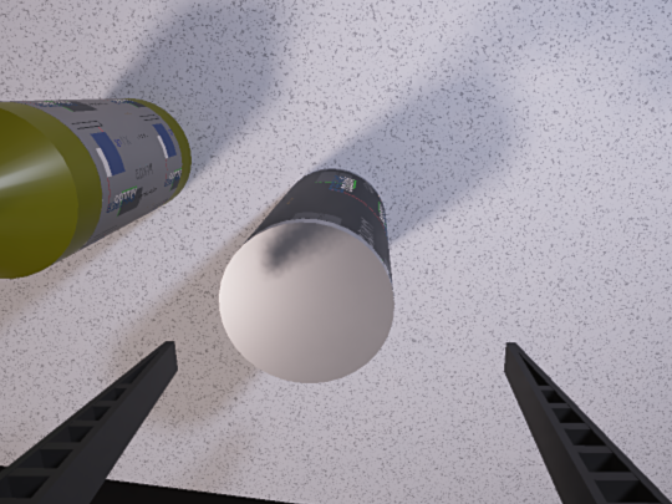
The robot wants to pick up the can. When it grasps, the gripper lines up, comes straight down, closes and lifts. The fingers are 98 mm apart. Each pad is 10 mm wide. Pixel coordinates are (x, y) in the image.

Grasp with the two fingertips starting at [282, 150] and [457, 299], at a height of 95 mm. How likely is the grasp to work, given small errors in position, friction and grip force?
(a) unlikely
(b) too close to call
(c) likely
a
